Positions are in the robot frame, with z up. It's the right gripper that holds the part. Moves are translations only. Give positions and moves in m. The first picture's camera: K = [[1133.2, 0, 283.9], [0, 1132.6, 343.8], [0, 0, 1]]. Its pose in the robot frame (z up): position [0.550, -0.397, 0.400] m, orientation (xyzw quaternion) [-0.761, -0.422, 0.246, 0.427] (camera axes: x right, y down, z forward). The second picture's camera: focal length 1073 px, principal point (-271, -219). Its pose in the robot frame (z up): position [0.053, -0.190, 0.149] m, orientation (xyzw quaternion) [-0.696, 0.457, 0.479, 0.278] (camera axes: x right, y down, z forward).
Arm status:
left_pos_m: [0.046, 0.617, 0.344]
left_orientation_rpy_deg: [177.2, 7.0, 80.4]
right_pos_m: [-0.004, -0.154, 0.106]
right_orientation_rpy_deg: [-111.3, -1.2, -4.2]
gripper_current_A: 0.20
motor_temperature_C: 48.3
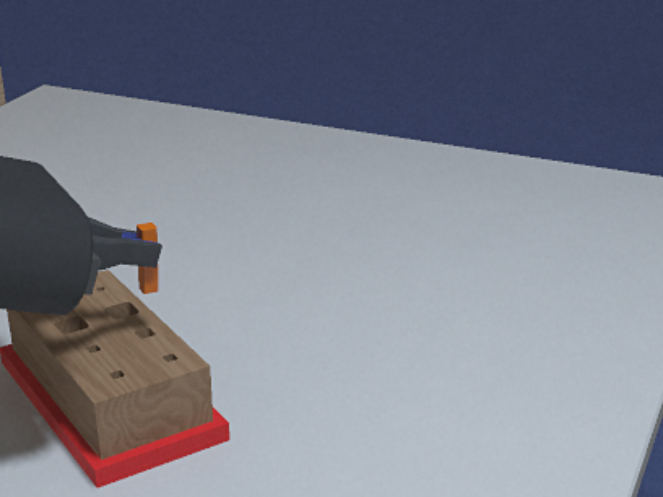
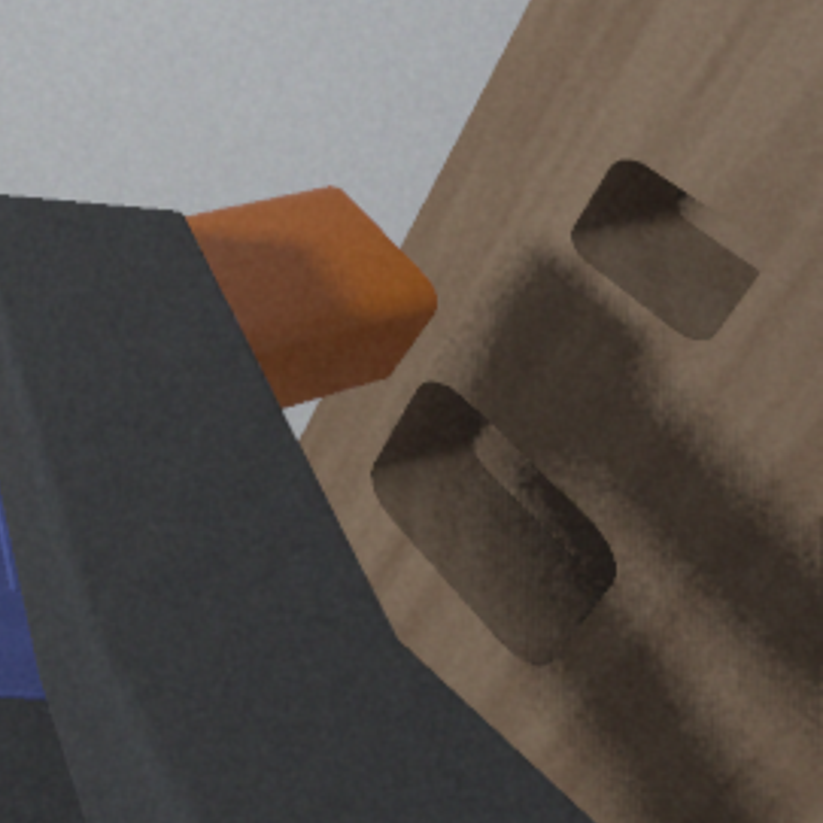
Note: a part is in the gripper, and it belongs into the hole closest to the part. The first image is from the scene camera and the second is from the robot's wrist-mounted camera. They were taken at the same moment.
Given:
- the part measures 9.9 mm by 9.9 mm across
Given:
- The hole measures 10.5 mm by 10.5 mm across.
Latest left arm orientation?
[177.2, 7.0, 80.4]

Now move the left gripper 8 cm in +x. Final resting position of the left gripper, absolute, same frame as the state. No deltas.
[0.126, 0.617, 0.344]
